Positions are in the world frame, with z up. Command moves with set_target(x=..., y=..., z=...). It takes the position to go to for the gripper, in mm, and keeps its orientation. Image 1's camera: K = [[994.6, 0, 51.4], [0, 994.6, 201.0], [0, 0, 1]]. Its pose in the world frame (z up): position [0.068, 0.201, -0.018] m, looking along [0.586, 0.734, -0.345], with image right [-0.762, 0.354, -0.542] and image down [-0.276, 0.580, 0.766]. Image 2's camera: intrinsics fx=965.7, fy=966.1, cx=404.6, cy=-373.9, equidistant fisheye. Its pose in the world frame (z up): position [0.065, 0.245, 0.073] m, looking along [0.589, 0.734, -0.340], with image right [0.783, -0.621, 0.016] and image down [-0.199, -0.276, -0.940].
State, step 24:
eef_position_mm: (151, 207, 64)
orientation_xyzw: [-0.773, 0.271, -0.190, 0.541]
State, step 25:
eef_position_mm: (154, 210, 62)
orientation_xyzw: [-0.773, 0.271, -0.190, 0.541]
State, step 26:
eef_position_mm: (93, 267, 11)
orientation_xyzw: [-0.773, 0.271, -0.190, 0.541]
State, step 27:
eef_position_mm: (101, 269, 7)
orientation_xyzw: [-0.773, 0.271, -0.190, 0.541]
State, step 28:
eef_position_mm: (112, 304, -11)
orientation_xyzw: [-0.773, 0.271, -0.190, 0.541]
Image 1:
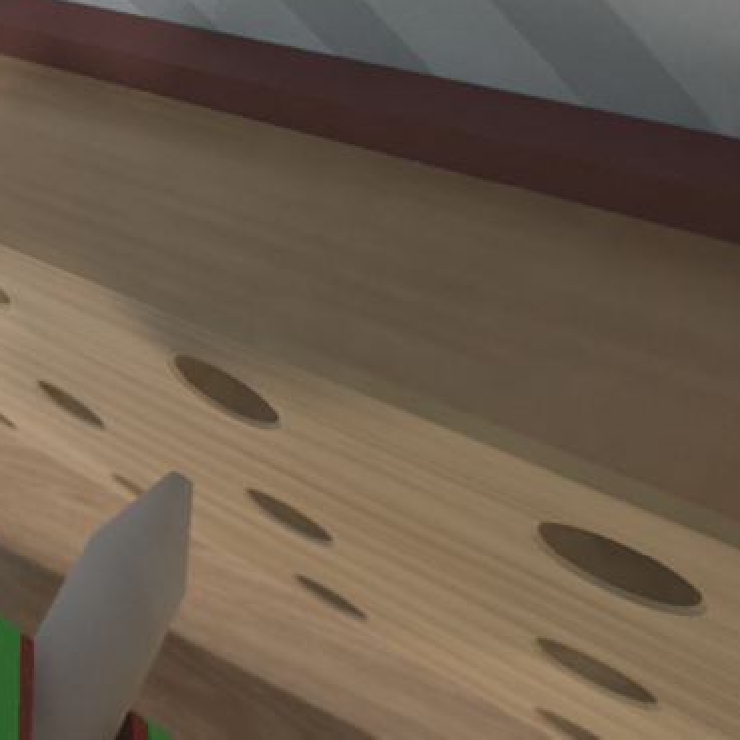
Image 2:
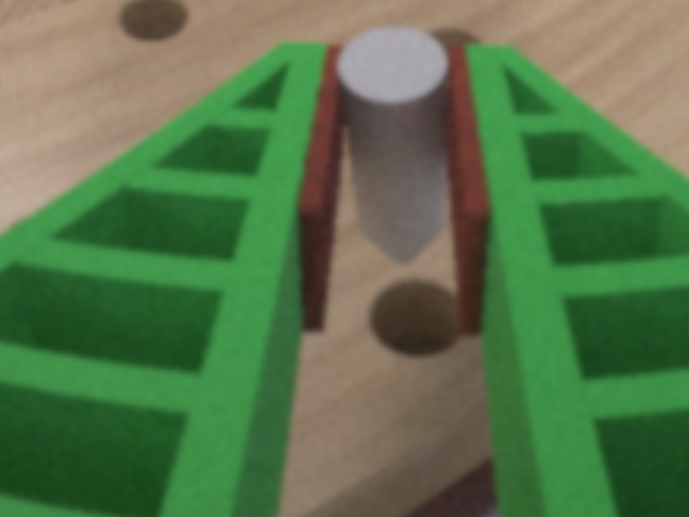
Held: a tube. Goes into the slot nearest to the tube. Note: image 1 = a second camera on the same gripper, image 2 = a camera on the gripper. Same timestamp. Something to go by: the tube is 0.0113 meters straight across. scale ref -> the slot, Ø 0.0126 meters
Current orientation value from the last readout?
[-0.773, 0.271, -0.190, 0.541]
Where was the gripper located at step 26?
(93, 267, 11)
